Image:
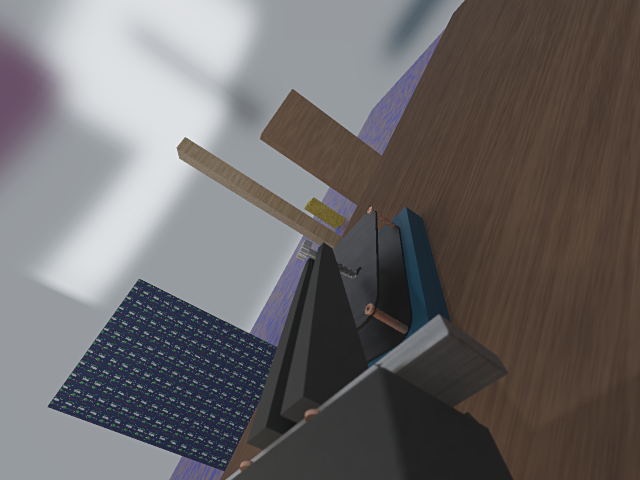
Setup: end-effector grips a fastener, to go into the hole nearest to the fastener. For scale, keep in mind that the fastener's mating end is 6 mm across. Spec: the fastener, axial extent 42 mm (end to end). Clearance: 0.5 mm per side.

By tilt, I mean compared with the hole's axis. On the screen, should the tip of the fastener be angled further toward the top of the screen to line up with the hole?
No
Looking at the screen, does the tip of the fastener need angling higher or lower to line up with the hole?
Lower
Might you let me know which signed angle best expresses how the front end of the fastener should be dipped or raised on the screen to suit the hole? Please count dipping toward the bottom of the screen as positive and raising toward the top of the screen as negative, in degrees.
+5°
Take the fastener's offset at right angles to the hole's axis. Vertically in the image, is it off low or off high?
Low
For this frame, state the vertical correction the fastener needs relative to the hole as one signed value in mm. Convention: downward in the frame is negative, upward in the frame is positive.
+4.0 mm
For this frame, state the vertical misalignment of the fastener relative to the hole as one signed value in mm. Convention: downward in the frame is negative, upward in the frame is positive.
-4.0 mm
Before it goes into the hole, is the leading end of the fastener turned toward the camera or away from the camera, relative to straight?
toward
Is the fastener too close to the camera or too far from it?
Too close
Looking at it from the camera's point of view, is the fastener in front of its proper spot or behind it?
front
